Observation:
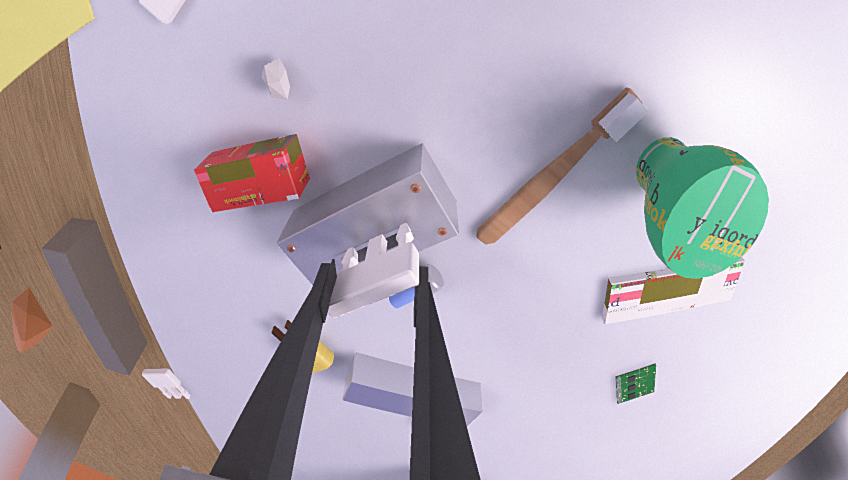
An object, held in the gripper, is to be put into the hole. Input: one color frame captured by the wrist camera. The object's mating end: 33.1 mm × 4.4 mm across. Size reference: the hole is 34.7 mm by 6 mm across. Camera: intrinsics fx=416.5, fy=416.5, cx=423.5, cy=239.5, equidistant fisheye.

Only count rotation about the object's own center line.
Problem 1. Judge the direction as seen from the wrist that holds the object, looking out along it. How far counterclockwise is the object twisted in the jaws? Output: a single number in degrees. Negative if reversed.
28

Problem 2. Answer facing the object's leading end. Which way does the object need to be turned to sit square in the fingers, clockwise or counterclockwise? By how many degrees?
28 deg counterclockwise
